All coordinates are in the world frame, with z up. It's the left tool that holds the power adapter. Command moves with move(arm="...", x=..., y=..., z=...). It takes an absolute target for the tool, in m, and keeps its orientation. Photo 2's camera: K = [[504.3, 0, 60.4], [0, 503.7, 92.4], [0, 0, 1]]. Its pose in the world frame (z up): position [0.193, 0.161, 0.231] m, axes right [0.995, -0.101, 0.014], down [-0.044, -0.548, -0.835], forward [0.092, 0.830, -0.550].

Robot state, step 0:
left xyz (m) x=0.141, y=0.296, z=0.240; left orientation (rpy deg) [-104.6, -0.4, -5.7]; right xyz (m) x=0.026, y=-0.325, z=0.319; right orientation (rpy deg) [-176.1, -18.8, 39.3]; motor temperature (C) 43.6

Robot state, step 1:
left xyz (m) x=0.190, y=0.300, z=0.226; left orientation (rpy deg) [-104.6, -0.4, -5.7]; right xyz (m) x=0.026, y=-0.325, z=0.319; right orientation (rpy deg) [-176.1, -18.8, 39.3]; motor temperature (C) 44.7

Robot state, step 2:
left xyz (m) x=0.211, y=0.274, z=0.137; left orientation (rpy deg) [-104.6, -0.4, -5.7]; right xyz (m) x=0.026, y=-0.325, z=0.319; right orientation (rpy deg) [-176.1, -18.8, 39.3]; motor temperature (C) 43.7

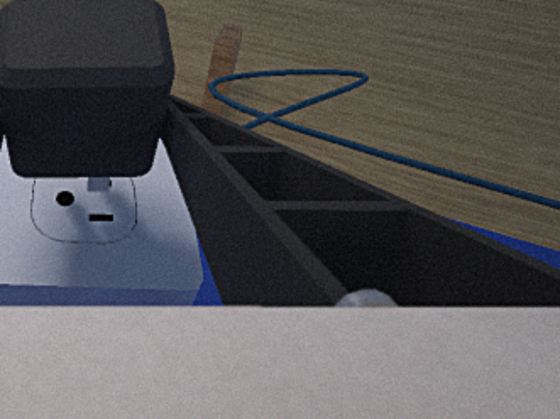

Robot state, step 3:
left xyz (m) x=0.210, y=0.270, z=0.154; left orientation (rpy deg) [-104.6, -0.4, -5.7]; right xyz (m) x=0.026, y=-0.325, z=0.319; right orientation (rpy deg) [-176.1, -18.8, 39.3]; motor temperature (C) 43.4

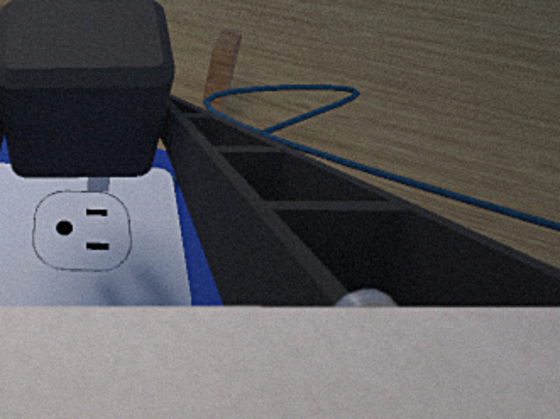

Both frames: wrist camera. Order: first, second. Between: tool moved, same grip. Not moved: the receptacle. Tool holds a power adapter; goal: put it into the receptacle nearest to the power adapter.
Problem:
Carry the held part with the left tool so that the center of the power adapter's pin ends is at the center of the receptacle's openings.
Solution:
move(arm="left", x=0.212, y=0.270, z=0.128)
